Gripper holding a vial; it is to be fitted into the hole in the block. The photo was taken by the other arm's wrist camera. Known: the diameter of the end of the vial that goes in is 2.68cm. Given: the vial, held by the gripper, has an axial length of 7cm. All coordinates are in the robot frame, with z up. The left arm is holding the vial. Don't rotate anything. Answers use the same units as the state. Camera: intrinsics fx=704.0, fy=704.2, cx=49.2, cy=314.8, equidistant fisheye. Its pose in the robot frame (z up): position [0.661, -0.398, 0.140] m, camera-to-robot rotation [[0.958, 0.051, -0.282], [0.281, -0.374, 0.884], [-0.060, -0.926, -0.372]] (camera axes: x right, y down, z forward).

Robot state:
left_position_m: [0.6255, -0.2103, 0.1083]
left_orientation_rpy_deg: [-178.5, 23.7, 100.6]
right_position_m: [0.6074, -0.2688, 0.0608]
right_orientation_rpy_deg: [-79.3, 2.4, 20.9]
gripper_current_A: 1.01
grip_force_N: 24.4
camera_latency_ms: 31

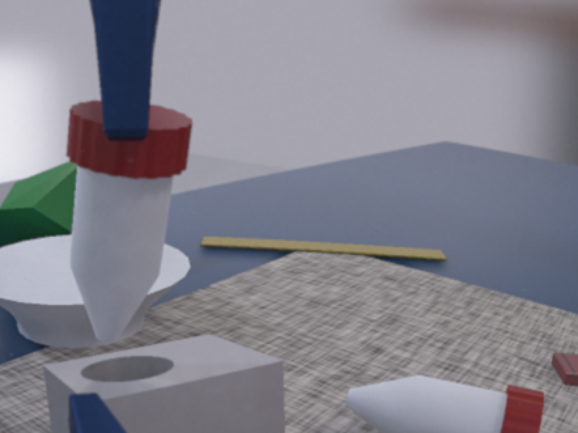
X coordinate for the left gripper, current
0.6255 m
